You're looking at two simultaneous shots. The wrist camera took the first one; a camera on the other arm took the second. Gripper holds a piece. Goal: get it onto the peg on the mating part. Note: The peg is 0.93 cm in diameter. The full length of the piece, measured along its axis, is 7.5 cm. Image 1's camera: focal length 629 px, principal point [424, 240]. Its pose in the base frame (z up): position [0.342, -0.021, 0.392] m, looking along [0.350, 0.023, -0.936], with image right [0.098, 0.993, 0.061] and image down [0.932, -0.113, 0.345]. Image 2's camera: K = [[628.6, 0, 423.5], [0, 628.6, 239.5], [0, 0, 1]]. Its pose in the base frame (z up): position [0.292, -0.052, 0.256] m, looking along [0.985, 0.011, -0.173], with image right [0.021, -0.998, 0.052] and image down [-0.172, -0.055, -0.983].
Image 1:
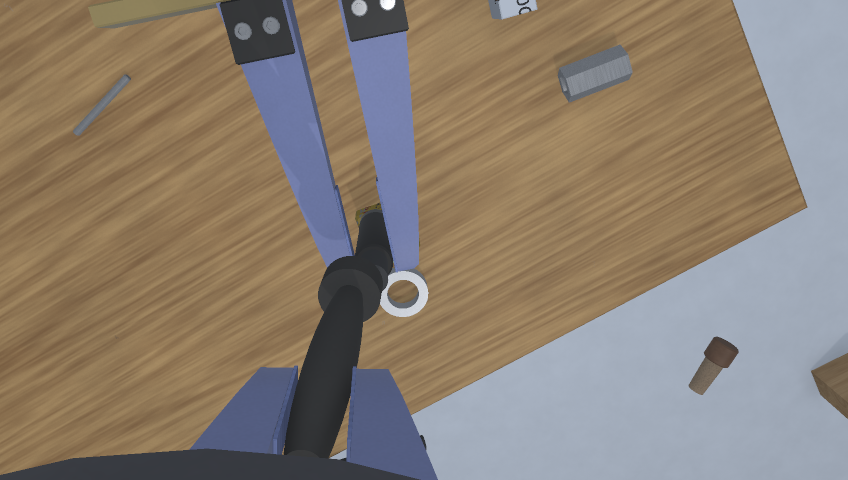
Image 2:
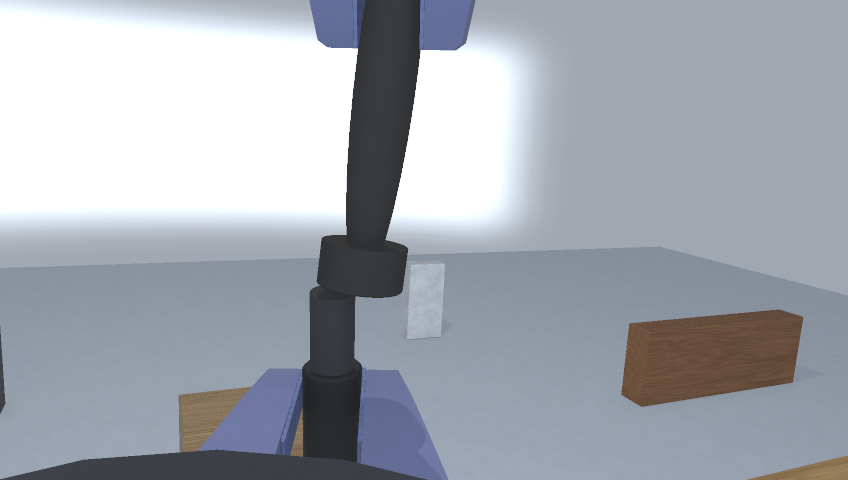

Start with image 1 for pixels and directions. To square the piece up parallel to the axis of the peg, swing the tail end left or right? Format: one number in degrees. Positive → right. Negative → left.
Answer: +3
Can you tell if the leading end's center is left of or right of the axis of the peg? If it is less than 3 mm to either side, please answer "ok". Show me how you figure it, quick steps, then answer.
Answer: Leading end at [353, 282], peg at [372, 279]
Gap along the axis ≈ 1.5 mm
Pushed straight on, it lands at [353, 281]
Its miss has a component of 18.8 px left
Scale that way ≈ 3.42 px/mm
Offset = 18.8 / 3.42 = 5.5 mm
=> Left
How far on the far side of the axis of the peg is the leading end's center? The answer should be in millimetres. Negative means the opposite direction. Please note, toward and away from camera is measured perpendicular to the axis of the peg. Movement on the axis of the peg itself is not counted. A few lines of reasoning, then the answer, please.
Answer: Image 1: leading end at [353, 282], peg at [372, 279]
Image 2: leading end at [359, 286], peg at [332, 291]
Let g be the gap along the axis, d the offset away from image 1's camera, and s the offset to the right in image 1
s ≈ -5.5 mm
In image 1 it looks 1.2 mm out along the axis: 0.31 g + 0.95 d + 0.05 s = 1.2
In image 2 it looks 1.0 mm out along the axis: 0.94 g + 0.32 d + 0.13 s = 1.0
Solving: g = 1.5 mm, d = 1.1 mm
=> +1.1
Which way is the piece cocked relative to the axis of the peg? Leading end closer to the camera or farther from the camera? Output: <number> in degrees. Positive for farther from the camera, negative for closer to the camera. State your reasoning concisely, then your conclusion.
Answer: If it were straight, the piece would be seen about 19° from end-on
It's seen about 27° from end-on
Its tail end leans 27 - 19 = 8° farther from the camera, so its leading end points closer to the camera
=> -8
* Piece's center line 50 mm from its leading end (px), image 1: [324, 385]
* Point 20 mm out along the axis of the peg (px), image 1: [371, 303]
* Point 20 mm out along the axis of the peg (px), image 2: [332, 195]
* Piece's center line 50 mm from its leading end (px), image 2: [391, 33]
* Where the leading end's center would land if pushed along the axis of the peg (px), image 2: [359, 293]
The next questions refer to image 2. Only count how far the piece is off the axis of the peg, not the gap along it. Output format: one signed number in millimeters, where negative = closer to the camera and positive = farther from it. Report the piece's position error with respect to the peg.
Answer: -1.1
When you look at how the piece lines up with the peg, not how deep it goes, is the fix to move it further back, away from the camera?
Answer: Yes
